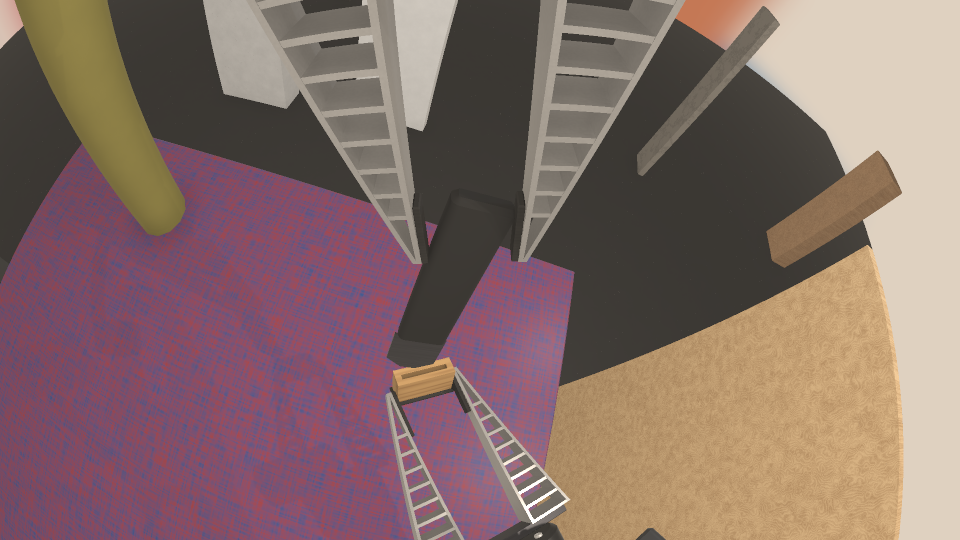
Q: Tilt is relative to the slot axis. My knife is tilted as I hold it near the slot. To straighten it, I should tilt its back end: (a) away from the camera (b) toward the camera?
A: a
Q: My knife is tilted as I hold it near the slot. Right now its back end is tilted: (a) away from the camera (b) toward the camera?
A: b
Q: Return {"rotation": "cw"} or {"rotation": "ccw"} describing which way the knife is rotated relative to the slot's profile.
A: {"rotation": "cw"}
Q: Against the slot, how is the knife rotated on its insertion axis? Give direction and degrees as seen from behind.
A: Clockwise 19°
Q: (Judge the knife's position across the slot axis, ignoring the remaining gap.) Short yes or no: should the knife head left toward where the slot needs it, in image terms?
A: No
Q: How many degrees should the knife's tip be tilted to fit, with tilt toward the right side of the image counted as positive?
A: 10°
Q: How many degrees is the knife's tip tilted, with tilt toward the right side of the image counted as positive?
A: -10°
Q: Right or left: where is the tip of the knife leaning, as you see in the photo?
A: left
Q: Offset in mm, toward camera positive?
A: 5 mm
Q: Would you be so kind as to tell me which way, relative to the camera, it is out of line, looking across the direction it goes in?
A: Toward the camera
